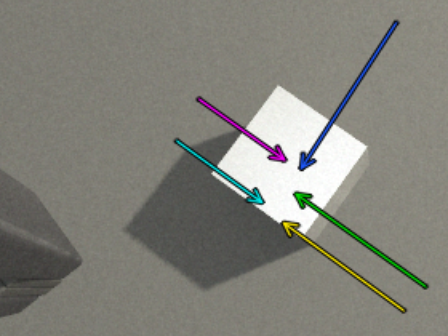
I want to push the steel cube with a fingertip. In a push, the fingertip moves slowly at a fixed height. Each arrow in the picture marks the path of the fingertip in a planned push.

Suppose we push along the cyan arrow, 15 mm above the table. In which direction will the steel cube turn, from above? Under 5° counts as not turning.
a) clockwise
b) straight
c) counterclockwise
c
